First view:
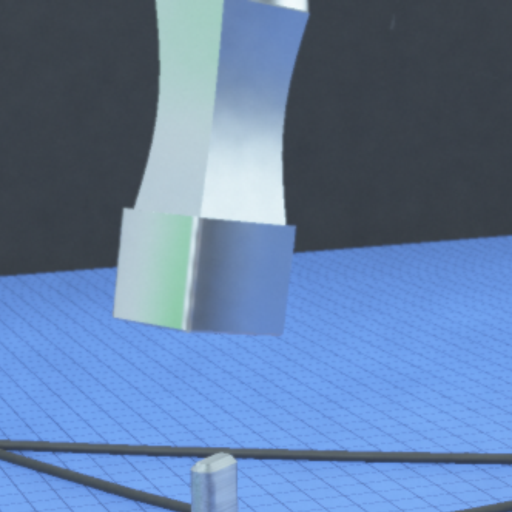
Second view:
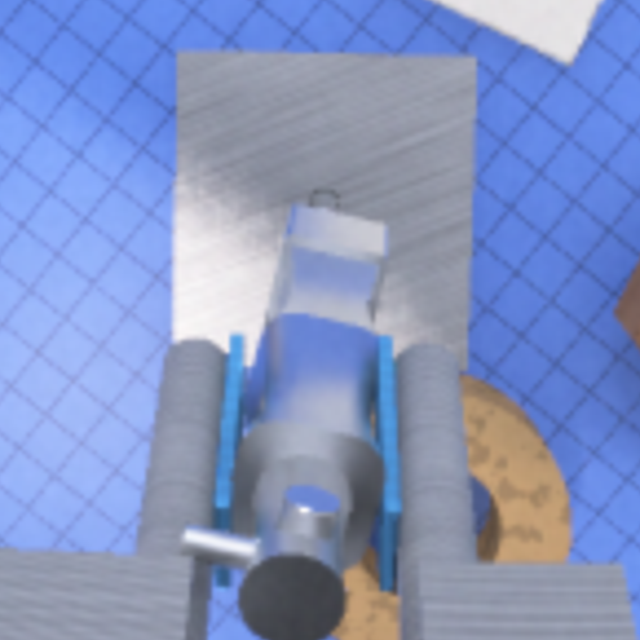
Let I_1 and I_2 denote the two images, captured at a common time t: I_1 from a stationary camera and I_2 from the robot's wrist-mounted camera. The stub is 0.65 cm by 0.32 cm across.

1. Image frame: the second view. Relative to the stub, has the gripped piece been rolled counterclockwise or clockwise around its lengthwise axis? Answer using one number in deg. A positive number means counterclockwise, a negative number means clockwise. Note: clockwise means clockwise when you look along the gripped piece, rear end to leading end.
-11.8

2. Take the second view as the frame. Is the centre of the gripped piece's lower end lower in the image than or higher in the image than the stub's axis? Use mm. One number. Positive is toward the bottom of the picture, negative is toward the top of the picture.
-2.3

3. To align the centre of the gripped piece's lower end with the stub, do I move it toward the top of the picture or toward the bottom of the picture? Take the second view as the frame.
Down

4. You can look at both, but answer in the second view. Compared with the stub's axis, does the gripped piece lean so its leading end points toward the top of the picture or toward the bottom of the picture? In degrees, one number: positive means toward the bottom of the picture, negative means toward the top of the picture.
-10.5

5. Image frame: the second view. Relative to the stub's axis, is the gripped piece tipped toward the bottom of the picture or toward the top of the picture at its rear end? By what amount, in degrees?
Down, 10.5°

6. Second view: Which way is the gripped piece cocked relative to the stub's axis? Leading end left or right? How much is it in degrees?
Right, 2.1°

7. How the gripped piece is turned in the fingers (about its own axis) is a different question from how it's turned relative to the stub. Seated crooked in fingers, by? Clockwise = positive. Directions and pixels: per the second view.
+11.7°

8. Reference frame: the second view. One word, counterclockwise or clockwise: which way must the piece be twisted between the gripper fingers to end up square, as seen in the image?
counterclockwise

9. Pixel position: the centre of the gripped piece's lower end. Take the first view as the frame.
x=198, y=327

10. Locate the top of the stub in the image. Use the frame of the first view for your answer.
x=213, y=458

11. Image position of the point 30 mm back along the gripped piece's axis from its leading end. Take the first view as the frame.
x=228, y=49

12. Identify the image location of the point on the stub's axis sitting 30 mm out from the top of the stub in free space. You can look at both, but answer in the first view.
x=207, y=191

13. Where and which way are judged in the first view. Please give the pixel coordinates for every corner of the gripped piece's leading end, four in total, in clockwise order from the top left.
x=108, y=319, x=210, y=323, x=286, y=336, x=185, y=333

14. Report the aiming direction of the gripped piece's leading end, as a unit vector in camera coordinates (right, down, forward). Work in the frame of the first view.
[-0.10, 0.98, 0.14]

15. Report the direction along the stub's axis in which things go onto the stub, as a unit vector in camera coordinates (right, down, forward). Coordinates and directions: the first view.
[0.03, 0.96, 0.27]

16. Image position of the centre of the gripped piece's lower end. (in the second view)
x=326, y=272

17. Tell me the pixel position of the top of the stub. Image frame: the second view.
x=325, y=272

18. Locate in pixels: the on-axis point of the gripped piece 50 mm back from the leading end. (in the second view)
x=308, y=445

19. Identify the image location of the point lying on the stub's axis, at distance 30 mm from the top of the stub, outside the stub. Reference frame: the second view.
x=326, y=311

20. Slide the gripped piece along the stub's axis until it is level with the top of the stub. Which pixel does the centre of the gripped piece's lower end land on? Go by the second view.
x=325, y=255

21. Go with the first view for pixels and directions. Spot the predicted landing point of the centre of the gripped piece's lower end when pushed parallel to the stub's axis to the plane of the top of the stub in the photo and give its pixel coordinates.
x=201, y=463
